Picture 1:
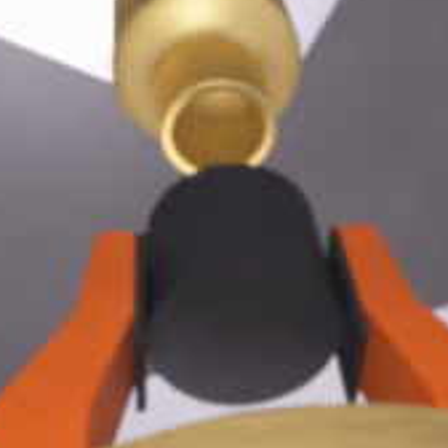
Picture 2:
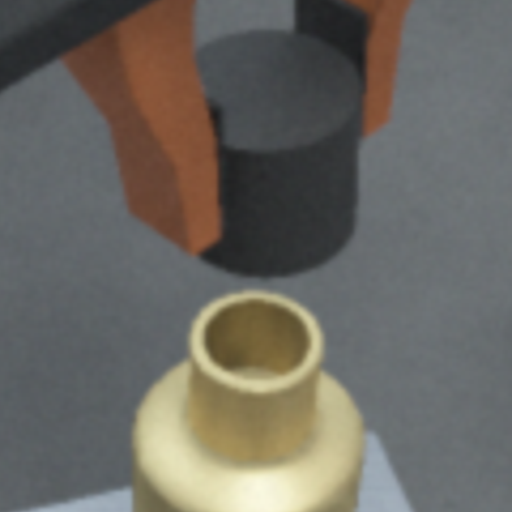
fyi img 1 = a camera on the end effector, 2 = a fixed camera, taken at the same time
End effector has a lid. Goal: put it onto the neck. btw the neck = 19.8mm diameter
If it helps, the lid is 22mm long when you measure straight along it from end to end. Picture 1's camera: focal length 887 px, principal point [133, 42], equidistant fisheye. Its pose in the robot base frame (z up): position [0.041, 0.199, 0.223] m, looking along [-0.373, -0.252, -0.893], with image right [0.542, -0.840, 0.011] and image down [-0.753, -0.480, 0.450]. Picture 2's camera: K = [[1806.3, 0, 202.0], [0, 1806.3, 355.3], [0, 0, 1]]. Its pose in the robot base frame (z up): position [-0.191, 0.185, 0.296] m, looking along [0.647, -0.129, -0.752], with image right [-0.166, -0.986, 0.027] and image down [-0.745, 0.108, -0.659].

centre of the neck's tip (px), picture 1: [218, 133]
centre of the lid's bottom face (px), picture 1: [230, 234]
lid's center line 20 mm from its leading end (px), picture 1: [243, 325]
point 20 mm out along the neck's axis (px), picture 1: [230, 205]
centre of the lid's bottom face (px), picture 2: [266, 217]
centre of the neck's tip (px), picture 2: [256, 339]
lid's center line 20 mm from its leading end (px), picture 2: [265, 102]
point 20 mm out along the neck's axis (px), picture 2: [263, 243]
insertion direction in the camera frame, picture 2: [-0.03, 0.66, 0.75]
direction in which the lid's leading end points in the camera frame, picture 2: [0.04, 0.68, 0.73]
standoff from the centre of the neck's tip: 26.1 mm
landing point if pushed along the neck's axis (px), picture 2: [257, 343]
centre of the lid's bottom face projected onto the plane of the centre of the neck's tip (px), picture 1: [215, 136]
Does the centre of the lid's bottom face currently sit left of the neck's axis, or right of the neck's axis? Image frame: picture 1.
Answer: left
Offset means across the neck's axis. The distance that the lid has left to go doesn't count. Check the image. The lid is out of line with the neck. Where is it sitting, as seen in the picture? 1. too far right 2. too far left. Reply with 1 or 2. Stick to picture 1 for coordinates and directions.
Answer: 2
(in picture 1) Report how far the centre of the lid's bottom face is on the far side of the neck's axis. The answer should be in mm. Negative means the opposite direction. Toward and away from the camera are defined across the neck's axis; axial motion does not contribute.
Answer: +0.6
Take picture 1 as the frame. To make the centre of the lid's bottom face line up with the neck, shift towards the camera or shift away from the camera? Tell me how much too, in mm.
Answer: towards, 0.6 mm
